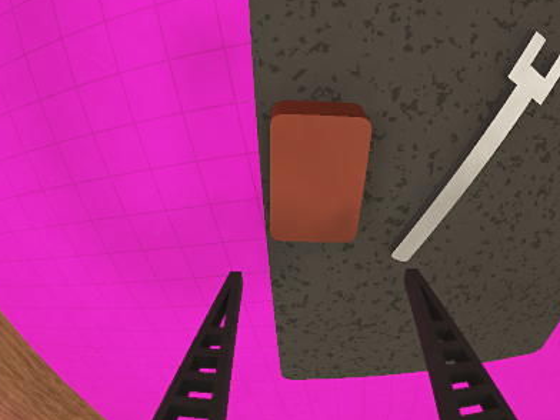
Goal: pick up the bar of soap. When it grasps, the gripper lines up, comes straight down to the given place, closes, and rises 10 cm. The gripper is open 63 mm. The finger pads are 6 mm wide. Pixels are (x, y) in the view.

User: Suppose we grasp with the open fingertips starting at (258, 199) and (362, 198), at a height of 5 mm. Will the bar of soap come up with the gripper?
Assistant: Yes.
